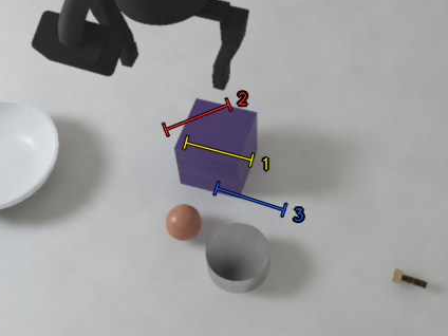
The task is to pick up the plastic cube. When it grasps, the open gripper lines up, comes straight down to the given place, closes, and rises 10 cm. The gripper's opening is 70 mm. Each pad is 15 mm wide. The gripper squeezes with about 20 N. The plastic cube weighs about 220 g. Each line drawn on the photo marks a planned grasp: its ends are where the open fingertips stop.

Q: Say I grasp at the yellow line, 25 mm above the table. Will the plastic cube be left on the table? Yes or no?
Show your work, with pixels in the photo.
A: Open fingertips: [185, 142] and [251, 160]
Way in: clear.
The fingers overlap it by 38 mm from their tips.
Width at the pads: 62 mm
Once gripped, the pads press on it head-on.
Weight: about 220 g
Center of mass: [218, 148], 1 mm horizontally from the middle of where it's gripped
The pads can hold that.
Answer: No
